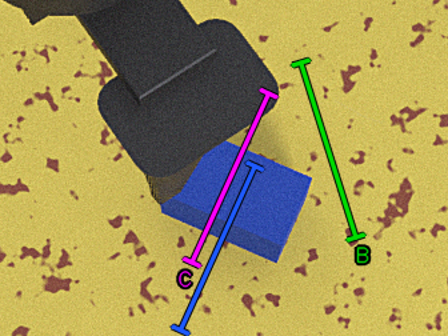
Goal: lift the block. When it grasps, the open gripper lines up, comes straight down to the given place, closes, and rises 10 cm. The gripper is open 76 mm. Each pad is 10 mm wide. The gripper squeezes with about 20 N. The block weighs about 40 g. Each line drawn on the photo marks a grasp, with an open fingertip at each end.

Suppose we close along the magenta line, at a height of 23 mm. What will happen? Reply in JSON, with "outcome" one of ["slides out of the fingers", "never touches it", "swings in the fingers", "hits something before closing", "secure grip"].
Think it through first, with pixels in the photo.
Open fingertips: (191, 262) and (268, 93)
Way in: clear.
The fingers overlap it by 6 mm from their tips.
Width at the pads: 29 mm
Once gripped, the pads press on it head-on.
Weight: about 40 g
Center of mass: (234, 195), 4 mm horizontally from the middle of where it's gripped
The pads can hold that.
Answer: {"outcome": "secure grip"}
